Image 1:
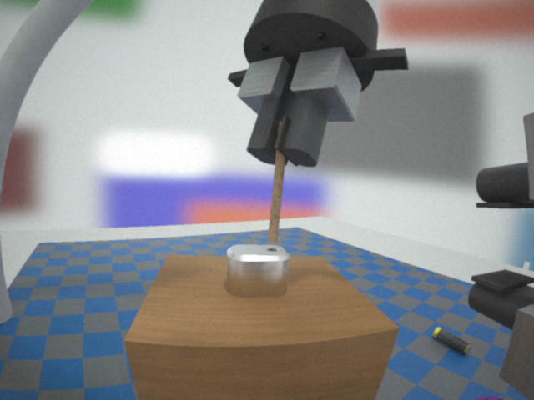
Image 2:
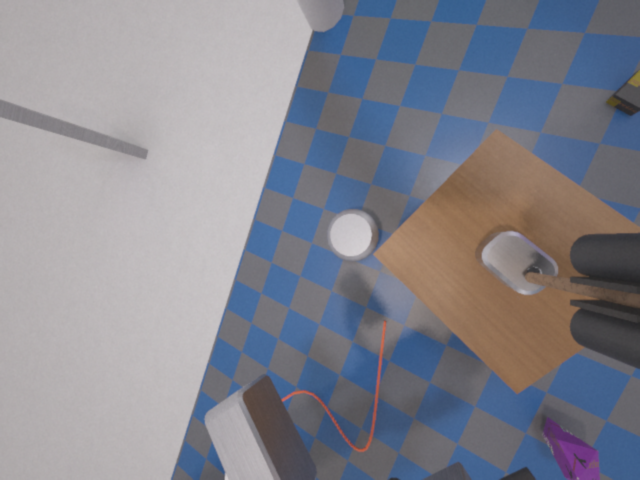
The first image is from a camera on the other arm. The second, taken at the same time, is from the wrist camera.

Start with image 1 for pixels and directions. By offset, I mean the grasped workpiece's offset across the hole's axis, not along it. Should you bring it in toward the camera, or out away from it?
Out away from it

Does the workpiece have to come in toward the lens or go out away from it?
out

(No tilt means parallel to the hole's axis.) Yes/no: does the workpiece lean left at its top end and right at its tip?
no

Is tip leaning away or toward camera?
toward
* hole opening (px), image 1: (272, 249)
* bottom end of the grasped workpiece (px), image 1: (272, 241)
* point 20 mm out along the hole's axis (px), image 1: (274, 209)
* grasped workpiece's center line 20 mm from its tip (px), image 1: (276, 199)
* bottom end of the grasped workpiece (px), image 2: (531, 277)
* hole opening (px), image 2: (534, 272)
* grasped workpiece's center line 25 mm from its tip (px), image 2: (568, 285)
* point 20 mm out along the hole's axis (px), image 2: (554, 278)
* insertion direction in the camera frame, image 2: [0.36, 0.00, 0.93]
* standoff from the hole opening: 5.0 mm
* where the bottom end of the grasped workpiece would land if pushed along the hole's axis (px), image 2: (526, 276)
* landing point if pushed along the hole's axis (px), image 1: (271, 251)
